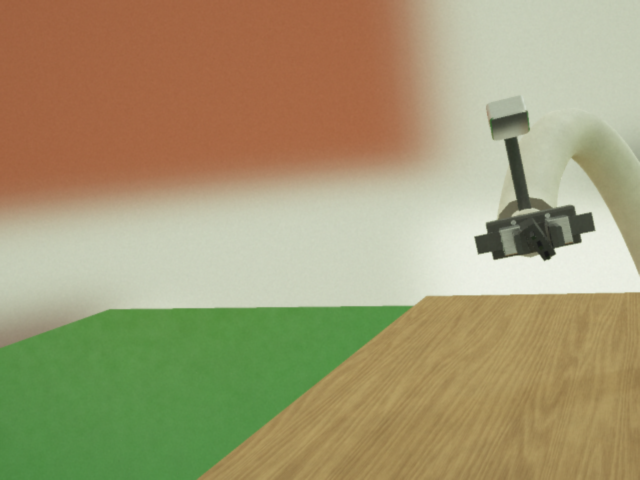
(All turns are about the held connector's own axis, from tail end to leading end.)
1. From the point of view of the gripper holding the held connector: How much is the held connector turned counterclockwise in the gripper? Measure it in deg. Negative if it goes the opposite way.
-22.6
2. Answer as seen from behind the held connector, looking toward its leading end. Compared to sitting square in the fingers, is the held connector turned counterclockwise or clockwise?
Clockwise
